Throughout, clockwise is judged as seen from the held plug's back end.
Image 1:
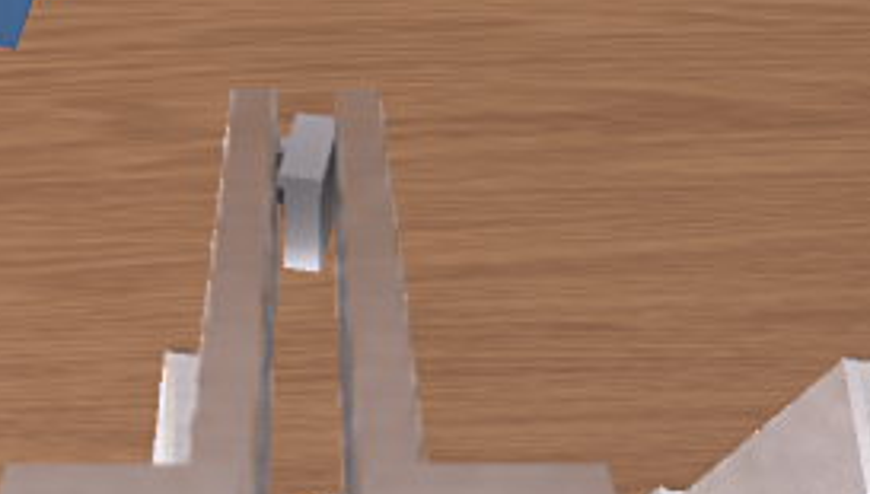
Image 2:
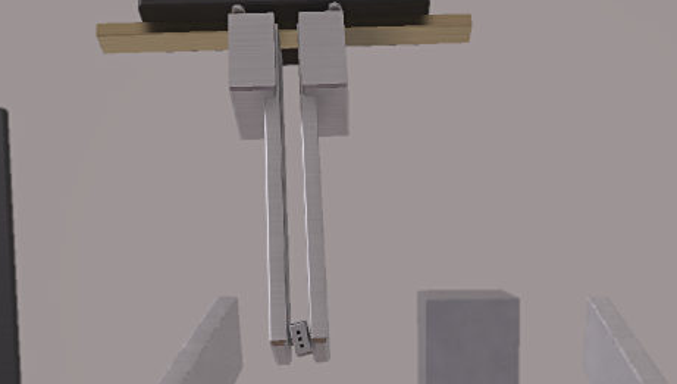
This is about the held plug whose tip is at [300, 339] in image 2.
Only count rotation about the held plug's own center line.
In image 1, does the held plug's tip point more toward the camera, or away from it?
away

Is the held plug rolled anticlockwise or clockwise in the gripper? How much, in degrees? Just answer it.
clockwise, 11°
